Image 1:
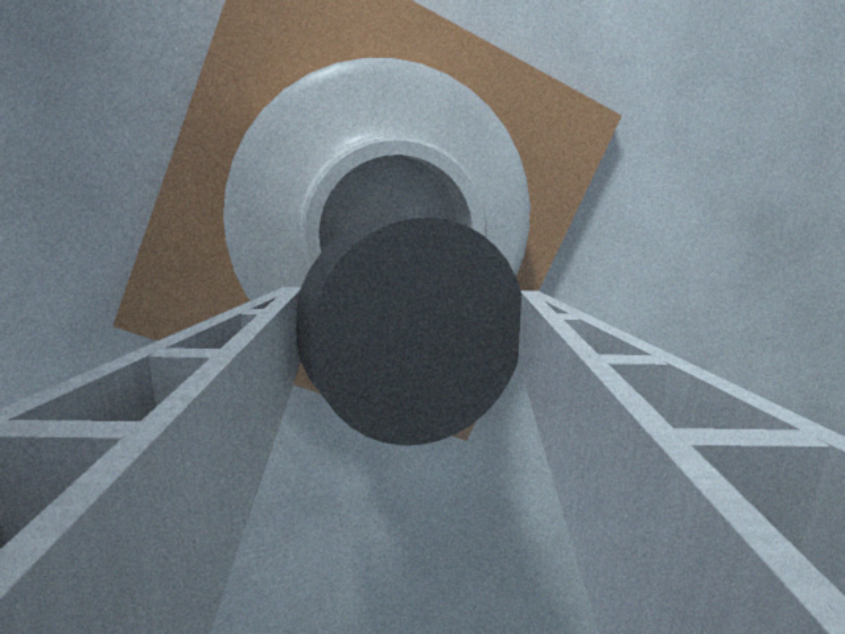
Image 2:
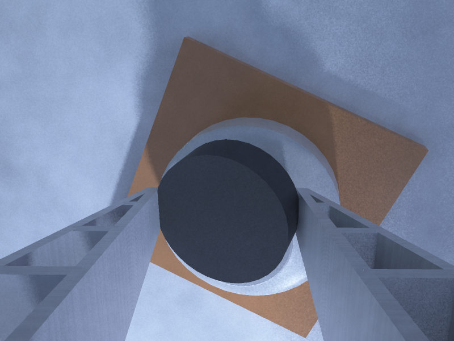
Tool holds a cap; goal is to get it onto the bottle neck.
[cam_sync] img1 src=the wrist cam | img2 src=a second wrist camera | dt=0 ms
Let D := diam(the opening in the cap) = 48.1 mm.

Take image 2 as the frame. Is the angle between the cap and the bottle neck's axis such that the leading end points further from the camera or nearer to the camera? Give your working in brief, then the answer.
If it were straight, the cap would be seen about 26° from end-on
It's seen about 35° from end-on
Its rear end leans 35 - 26 = 9° further from the camera, so its leading end points nearer to the camera
Answer: nearer
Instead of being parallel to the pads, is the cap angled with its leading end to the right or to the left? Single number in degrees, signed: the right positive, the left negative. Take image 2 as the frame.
22
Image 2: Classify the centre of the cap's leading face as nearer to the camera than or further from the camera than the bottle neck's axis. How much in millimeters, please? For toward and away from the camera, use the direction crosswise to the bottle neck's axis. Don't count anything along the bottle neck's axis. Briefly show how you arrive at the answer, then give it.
Image 2: leading end at (235, 202), bottle neck at (236, 240)
Image 1: leading end at (399, 320), bottle neck at (397, 235)
Let g be the gap along the axis, d the offset away from image 2's camera, and s the offset to the right in image 2
s ≈ -6.3 mm
In image 2 it looks -13.5 mm out along the axis: 0.51 g + 0.86 d + 0.03 s = -13.5
In image 1 it looks 15.7 mm across the axis (down is positive): -0.93 d + 0.36 s = 15.7
Solving: g = 6.5 mm, d = -19.3 mm
Answer: 19.3 mm nearer
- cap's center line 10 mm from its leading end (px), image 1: (414, 329)
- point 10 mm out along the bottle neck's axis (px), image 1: (404, 241)
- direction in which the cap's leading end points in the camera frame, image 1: [-0.39, -0.19, 0.90]
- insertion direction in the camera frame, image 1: [-0.20, -0.27, 0.94]
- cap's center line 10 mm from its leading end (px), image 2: (225, 214)
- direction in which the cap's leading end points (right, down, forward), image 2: [0.38, -0.38, 0.84]
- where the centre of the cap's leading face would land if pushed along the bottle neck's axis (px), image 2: (238, 195)
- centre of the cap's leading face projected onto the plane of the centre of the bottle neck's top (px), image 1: (394, 314)
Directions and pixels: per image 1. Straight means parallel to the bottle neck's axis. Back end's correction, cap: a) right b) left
b
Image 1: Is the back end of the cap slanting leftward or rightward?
It slants rightward.
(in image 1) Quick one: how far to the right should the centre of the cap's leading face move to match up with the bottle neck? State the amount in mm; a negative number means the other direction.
0.9
